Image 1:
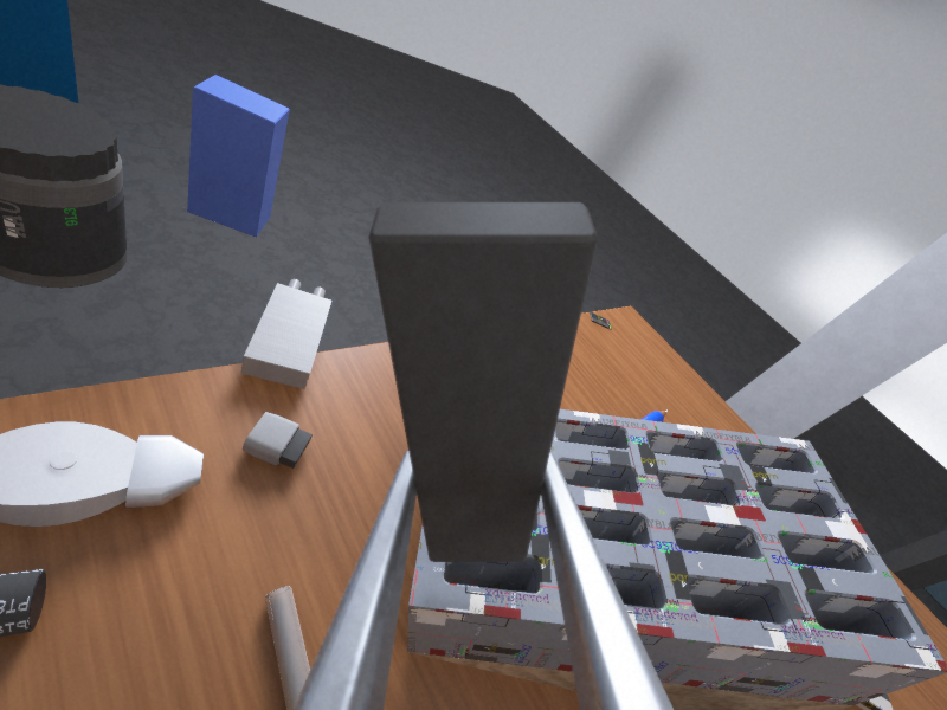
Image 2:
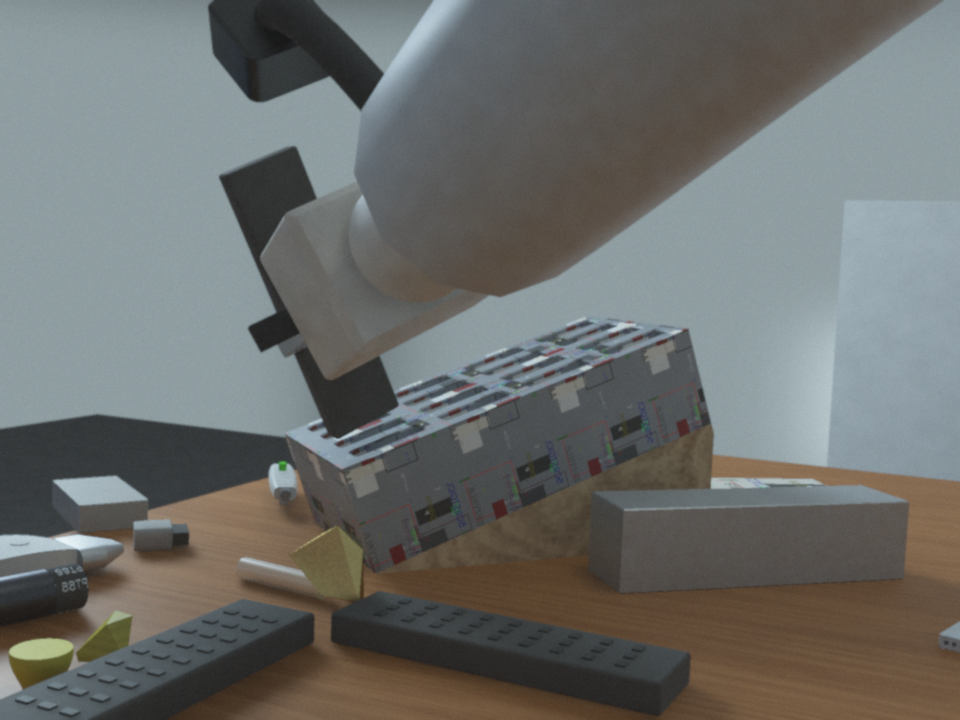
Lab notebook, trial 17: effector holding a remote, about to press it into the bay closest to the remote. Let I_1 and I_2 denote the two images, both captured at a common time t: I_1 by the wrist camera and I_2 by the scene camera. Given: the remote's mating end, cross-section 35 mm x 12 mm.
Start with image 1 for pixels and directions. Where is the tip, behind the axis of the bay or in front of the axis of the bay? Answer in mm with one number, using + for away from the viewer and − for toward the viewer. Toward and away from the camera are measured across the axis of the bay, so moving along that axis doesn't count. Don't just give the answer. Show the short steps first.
Image 1: tip at (477, 545), bay at (492, 569)
Image 2: tip at (364, 420), bay at (387, 440)
Let g be the gap along the axis, d the offset away from image 1's camera, and s the offset to the right in image 1
s ≈ -7.7 mm
In image 1 it looks 5.4 mm out along the axis: 0.41 g + 0.91 d + 0.04 s = 5.4
In image 2 it looks 12.0 mm out along the axis: 0.96 g + 0.27 d + 0.02 s = 12.0
Solving: g = 12.5 mm, d = 0.7 mm
Final answer: 0.7

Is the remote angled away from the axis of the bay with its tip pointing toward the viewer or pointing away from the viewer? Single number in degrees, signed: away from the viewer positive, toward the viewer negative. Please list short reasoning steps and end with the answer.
Tip at (477, 545)
50 mm back along its center line: (478, 475)
If it were straight, that would be at (496, 465)
The difference has a component of 14.1 px toward the viewer
At about 2.93 px/mm, that's 14.1 / 2.93 = 4.8 mm
Its back end leans asin(4.8 / 50) = 6° that way, so its tip points away from the viewer
Final answer: 6

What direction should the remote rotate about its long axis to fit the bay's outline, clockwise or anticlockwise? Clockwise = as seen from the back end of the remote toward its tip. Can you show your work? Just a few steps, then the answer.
Across its tip, its midline runs from (431, 545) to (523, 545)
Matched to the bay, that would run from (432, 541) to (523, 549)
So it's rolled about 5° anticlockwise
Final answer: clockwise

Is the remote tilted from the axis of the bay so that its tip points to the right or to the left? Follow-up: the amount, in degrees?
right, 5°

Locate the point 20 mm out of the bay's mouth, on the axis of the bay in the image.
(500, 544)

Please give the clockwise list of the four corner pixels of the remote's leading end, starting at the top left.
(432, 531), (522, 531), (524, 560), (430, 560)

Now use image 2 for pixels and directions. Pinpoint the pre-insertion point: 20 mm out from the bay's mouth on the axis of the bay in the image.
(375, 401)

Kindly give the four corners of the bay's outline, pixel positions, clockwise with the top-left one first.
(348, 451), (416, 424), (426, 428), (357, 456)

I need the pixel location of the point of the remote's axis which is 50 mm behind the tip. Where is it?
(325, 325)

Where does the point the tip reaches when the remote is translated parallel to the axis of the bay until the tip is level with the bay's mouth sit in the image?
(372, 445)

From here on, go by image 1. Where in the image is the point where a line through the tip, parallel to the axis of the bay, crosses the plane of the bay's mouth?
(473, 560)

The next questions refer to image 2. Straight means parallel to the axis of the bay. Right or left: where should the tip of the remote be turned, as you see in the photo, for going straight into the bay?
left

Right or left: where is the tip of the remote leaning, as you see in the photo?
right
